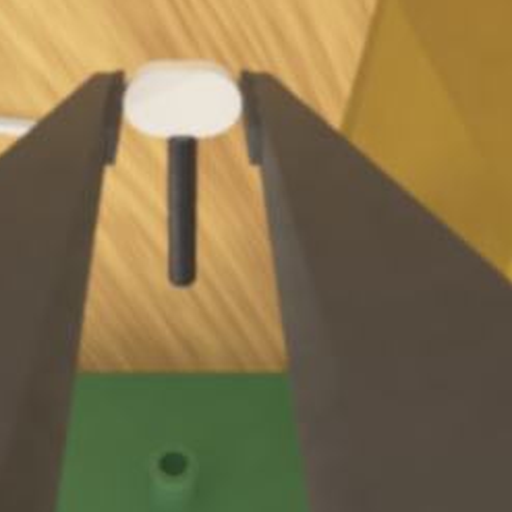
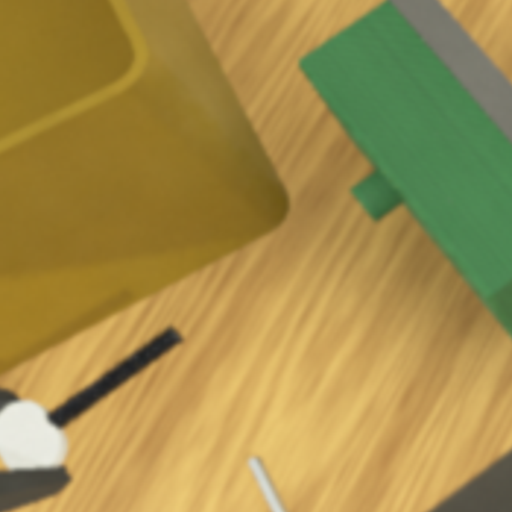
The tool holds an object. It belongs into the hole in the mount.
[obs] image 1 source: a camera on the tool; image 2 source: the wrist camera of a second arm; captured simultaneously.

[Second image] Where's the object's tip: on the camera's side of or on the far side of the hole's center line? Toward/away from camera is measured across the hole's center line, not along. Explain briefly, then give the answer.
The second image: tip at [177, 332], hole at [361, 206]
The first image: tip at [182, 278], hole at [173, 462]
Let g be the gap along the axis, d the offset away from the second image's camera, and s the offset downward in the second image
s ≈ -1.4 mm
In the second image it looks 49.5 mm out along the axis: 1.0 g = 49.5
In the first image it looks 28.4 mm out along the axis: 0.57 g + 0.71 d + 0.4 s = 28.4
Solving: g = 49.5 mm, d = 1.0 mm
So: Far side
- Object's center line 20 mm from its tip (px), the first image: [182, 188]
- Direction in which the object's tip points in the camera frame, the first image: [0.00, 0.86, 0.52]
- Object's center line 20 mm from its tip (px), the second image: [100, 388]
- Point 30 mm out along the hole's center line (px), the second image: [253, 285]
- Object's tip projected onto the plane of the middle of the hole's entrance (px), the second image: [358, 201]
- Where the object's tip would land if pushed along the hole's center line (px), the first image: [182, 462]
